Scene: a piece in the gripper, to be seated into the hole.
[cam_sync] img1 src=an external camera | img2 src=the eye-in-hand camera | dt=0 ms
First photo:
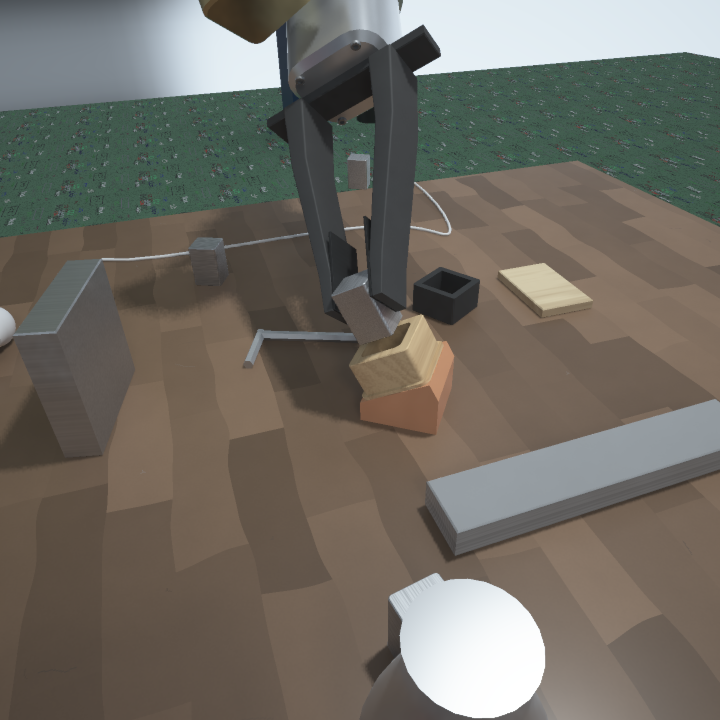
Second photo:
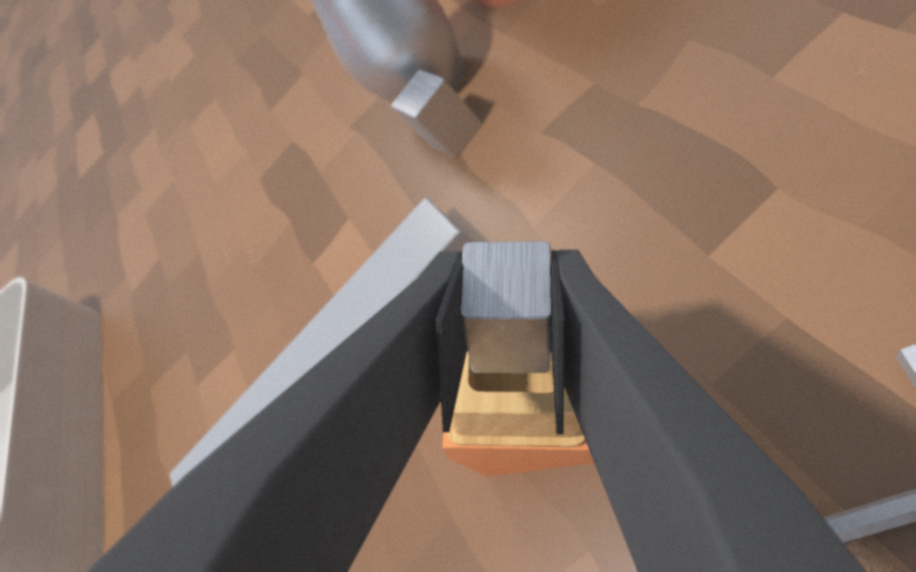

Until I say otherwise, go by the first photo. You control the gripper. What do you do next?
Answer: It's lined up and straight, so guide it straight in.
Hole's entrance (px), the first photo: (386, 339)
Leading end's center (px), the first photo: (381, 330)
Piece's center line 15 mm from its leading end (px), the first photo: (365, 302)
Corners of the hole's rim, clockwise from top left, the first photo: (373, 333), (412, 321), (400, 346), (359, 358)
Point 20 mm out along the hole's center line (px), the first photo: (365, 303)
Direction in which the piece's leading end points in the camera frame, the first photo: [0.47, 0.80, 0.38]
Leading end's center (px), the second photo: (510, 337)
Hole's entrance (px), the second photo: (513, 350)
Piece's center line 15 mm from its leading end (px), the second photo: (508, 306)
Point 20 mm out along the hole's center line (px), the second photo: (510, 309)
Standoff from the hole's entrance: 5.2 mm
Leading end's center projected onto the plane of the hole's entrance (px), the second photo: (511, 347)
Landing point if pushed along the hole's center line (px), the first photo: (386, 340)

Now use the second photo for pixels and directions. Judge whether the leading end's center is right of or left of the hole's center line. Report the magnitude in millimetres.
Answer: 0.5 mm left

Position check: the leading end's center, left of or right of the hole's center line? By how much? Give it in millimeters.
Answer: 0.5 mm left
